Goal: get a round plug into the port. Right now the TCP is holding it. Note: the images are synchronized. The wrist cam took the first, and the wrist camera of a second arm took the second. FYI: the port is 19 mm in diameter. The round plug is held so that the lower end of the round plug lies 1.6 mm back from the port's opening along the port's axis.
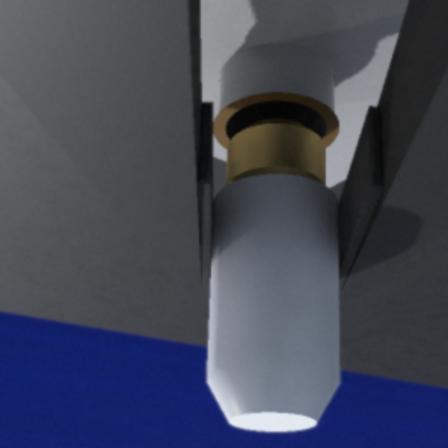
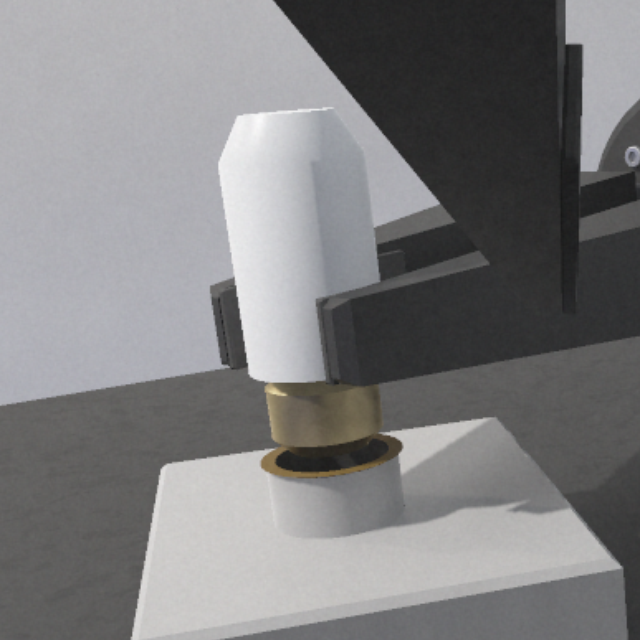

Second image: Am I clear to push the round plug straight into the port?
Yes. It's lined up and straight, so slide it straight in.
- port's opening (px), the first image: (275, 129)
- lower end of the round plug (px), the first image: (276, 137)
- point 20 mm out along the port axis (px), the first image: (274, 226)
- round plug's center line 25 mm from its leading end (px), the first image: (274, 260)
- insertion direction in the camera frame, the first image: [0.04, -0.96, 0.29]
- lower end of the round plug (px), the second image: (330, 445)
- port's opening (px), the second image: (332, 454)
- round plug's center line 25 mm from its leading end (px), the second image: (311, 299)
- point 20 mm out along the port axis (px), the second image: (317, 338)
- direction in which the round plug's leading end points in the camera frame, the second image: [0.07, 0.96, 0.28]
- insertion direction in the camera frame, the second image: [0.07, 0.96, 0.27]
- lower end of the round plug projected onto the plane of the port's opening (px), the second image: (331, 454)
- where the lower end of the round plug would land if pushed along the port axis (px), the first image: (276, 130)
